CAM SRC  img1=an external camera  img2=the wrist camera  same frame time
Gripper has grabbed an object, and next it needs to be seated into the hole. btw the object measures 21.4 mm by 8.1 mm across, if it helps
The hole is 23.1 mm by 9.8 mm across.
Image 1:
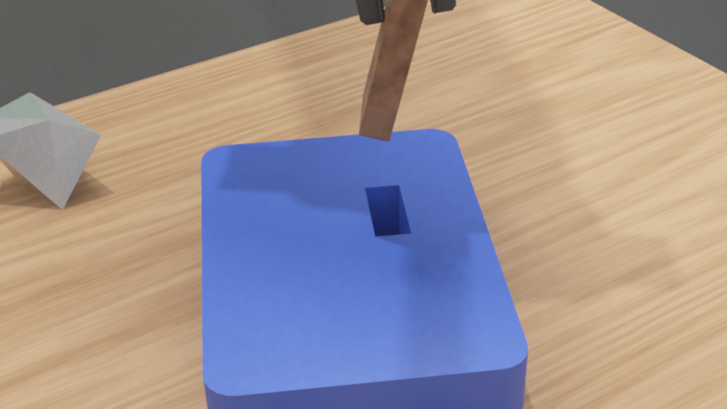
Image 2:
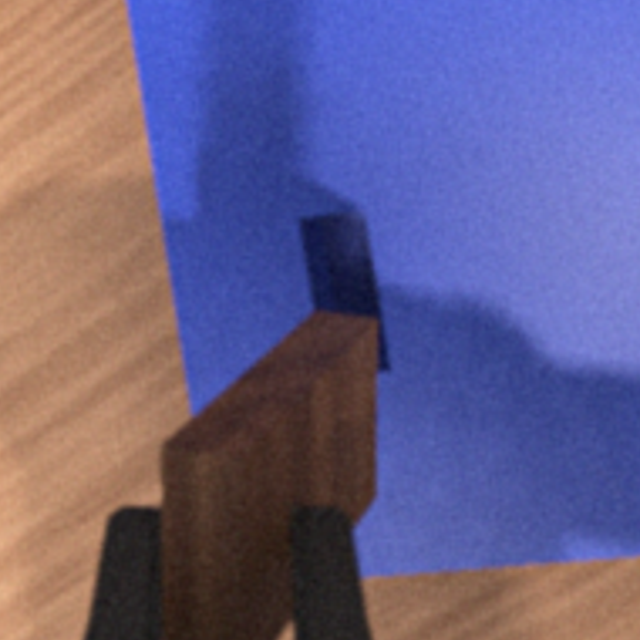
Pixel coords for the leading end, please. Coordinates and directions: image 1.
(375, 119)
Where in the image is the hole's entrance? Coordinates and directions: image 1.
(387, 210)
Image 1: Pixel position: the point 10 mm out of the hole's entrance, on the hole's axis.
(387, 179)
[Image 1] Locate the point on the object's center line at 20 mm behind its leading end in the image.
(392, 52)
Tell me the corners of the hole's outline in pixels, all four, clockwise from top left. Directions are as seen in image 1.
(364, 187), (399, 184), (411, 233), (375, 236)
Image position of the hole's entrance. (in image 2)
(344, 294)
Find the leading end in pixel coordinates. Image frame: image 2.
(347, 400)
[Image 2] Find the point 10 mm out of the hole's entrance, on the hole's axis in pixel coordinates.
(336, 315)
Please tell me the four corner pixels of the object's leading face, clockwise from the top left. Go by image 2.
(321, 314), (373, 322), (374, 487), (321, 477)
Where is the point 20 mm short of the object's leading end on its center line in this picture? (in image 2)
(284, 471)
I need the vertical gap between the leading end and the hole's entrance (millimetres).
26
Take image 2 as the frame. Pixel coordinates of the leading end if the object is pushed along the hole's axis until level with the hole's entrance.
(366, 331)
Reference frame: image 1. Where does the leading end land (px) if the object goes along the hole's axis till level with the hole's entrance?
(376, 199)
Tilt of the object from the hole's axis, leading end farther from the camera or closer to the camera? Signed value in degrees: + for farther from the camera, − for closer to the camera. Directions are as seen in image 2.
-6
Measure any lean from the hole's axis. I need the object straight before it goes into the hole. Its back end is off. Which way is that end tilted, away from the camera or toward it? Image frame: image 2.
Away from the camera.
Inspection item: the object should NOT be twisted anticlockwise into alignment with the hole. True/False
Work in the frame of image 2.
False
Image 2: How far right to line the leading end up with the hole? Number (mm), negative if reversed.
-5
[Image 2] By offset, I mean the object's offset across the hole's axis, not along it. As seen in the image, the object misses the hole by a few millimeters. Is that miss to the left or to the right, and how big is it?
To the right, 5 mm
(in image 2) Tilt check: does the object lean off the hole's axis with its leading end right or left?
Right
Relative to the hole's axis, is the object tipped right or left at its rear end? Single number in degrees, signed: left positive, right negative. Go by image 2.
+12
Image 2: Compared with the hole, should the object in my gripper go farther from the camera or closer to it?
It should go closer to the camera.
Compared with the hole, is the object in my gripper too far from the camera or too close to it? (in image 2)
It's too far from the camera.
